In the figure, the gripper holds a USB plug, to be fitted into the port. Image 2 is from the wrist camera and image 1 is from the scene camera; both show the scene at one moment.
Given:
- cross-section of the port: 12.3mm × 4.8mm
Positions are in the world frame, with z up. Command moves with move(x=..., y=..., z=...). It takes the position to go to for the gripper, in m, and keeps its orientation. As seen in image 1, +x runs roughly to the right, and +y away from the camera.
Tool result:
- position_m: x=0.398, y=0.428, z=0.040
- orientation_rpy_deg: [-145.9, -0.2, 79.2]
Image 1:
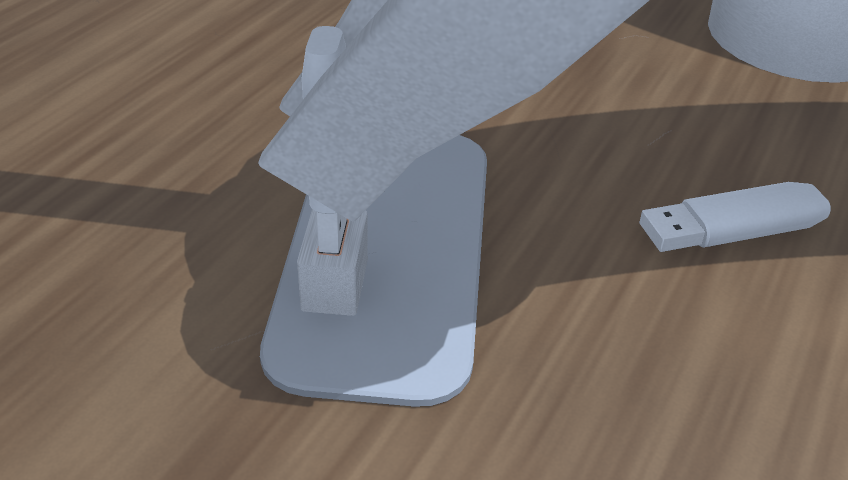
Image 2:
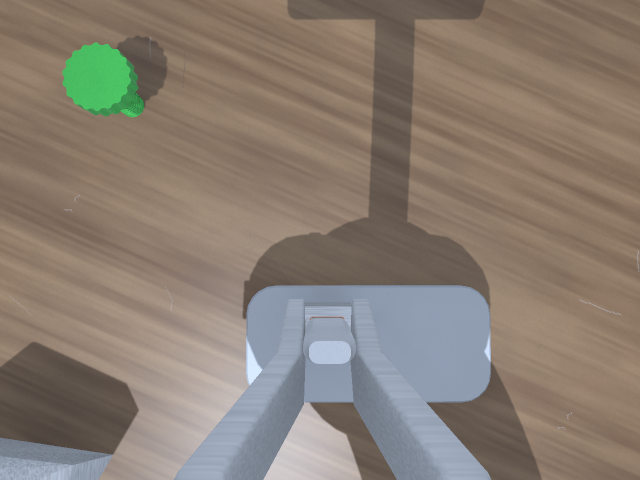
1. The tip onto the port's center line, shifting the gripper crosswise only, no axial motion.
move(x=0.398, y=0.428, z=0.040)

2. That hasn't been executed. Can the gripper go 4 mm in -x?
move(x=0.394, y=0.428, z=0.040)
